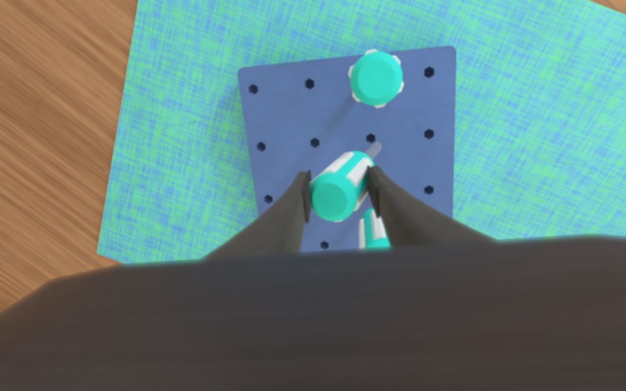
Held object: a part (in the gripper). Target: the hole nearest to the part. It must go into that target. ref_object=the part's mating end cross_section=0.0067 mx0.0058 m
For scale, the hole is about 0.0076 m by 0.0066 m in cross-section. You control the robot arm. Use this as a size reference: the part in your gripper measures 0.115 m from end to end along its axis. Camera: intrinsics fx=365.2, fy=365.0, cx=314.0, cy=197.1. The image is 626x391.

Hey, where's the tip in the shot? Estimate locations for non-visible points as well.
[377, 146]
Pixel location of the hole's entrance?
[370, 138]
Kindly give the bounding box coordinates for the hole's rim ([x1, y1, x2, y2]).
[366, 133, 375, 143]
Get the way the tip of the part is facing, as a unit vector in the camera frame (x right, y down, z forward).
[0.32, -0.32, 0.89]
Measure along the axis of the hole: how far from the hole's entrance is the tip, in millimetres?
Can't tell exactly from nearly end-on: roughly 0 to 23 mm. A look from the side would settle it.
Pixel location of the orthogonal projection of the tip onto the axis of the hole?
[371, 140]
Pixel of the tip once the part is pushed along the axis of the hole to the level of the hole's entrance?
[376, 144]
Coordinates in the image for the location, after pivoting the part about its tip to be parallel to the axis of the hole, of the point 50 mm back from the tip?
[381, 162]
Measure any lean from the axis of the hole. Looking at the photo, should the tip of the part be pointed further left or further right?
It should be pointed further left.
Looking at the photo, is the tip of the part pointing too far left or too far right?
It's pointing too far right.
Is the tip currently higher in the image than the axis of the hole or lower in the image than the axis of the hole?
Lower
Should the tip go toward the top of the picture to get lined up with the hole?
Yes
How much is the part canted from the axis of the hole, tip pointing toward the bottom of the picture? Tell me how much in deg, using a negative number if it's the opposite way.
-1
